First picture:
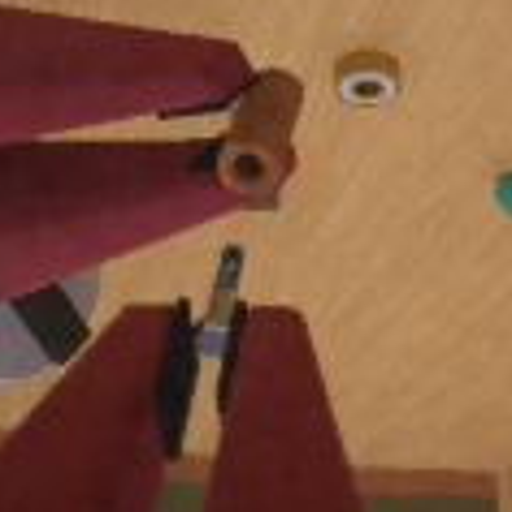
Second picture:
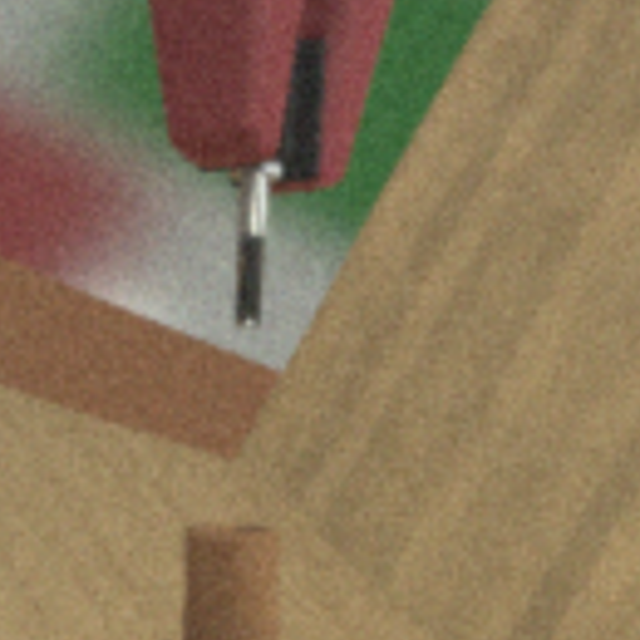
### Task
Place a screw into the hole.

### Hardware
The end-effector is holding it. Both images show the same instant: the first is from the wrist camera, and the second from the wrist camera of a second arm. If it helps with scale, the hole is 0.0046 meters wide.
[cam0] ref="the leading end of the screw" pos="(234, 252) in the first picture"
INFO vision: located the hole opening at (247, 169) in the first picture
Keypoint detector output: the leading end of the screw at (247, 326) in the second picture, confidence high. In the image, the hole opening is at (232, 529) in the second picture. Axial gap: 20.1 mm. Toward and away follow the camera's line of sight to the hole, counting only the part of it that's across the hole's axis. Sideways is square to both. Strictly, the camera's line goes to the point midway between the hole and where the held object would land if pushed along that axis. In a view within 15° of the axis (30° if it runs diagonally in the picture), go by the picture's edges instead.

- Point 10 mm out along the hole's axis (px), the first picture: (233, 208)
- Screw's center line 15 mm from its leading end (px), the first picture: (217, 326)
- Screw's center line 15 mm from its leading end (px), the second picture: (254, 181)
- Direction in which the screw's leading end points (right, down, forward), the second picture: [-0.02, 0.99, -0.16]
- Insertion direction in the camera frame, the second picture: [-0.03, 1.00, -0.07]
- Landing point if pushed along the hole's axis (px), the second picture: (240, 526)
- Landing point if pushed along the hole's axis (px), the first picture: (263, 167)
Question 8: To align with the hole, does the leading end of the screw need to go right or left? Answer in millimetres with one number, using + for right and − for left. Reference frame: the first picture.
-2.0
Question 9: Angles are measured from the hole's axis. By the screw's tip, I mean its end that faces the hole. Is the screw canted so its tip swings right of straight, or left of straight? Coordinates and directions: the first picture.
Left
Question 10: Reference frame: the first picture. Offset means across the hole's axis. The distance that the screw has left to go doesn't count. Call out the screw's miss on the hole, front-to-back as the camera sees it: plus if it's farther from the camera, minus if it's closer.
-1.2 mm
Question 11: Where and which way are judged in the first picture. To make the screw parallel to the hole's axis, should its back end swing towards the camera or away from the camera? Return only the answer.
Away
